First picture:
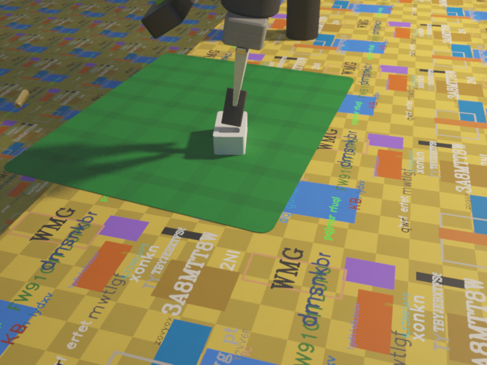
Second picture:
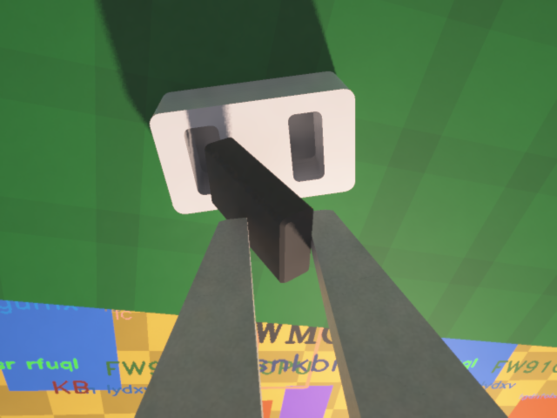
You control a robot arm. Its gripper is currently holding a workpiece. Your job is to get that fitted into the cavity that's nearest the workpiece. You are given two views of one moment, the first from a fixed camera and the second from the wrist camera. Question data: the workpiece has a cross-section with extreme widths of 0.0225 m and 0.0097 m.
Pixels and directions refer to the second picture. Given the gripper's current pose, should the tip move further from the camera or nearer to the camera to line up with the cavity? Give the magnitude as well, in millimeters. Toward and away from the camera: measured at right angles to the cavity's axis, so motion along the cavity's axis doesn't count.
0.4 mm nearer
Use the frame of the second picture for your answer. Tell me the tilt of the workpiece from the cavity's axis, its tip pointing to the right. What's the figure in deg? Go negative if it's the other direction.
-29
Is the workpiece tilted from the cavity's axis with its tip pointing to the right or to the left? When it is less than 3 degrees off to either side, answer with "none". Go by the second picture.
Left
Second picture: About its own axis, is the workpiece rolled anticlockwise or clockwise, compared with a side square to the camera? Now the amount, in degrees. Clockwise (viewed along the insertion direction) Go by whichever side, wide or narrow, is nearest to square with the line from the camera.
31 degrees clockwise
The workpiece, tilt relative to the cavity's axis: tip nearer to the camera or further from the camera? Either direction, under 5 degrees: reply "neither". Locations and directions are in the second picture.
neither
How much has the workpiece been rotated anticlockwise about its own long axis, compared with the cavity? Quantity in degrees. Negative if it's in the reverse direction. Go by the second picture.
-3
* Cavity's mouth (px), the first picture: (229, 130)
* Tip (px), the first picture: (230, 125)
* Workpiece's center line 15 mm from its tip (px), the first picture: (233, 112)
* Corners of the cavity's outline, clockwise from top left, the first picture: (219, 128), (239, 128), (239, 132), (218, 132)
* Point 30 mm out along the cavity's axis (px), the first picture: (228, 106)
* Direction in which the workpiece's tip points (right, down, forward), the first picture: [-0.18, 0.98, 0.13]
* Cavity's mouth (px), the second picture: (207, 162)
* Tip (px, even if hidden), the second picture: (221, 170)
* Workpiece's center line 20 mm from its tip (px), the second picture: (254, 204)
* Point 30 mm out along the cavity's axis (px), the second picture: (201, 211)
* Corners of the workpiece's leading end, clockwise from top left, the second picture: (205, 145), (229, 137), (234, 192), (213, 201)
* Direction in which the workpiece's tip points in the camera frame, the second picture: [-0.56, -0.54, 0.64]
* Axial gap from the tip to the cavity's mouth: 4.3 mm
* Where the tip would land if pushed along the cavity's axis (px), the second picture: (221, 164)
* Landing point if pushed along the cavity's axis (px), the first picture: (231, 128)
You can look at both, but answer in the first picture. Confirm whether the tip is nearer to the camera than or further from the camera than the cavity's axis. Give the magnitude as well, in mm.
4.0 mm further
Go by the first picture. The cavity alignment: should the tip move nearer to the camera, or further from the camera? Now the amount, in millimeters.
4.0 mm nearer
